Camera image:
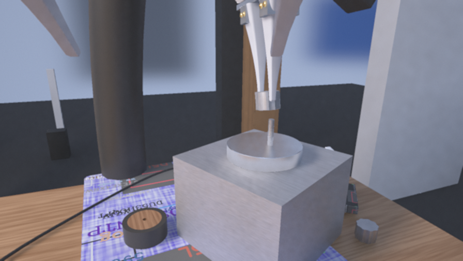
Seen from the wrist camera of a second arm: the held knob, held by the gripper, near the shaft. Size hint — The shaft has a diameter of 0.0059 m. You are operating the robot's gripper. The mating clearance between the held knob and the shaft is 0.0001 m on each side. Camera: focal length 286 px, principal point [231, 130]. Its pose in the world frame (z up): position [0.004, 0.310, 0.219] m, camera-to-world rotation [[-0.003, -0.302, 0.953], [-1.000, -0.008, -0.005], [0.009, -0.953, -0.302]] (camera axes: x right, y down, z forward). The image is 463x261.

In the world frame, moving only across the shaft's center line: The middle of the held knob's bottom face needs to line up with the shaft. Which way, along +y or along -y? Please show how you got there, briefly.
Move right ≈ 3.9 mm, along [-0.14, -0.99, 0.00]
Move to the far side ≈ 6.7 mm, along [0.99, -0.14, 0.00]
y: 3.9 × -0.99 + 6.7 × -0.14 = -4.8 mm
=> -y
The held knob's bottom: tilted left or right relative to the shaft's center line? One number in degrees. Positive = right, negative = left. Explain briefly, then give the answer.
Bottom at [268, 109]
10 mm back along its center line: [267, 98]
If it were straight, that would be at [268, 99]
The difference has a component of 1.0 px left
At about 1.03 px/mm, that's 1.0 / 1.03 = 1.0 mm
Its tail end leans asin(1.0 / 10) = 6° that way, so its bottom points right
=> 6
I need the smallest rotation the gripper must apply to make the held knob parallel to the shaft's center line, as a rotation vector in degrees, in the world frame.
[5, -8, 0]
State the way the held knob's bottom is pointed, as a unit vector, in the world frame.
[-0.13, -0.08, -0.99]
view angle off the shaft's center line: 75°
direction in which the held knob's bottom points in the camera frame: [0.07, 0.98, 0.17]
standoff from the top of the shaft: 12.2 mm
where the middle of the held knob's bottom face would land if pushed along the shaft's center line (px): [267, 120]
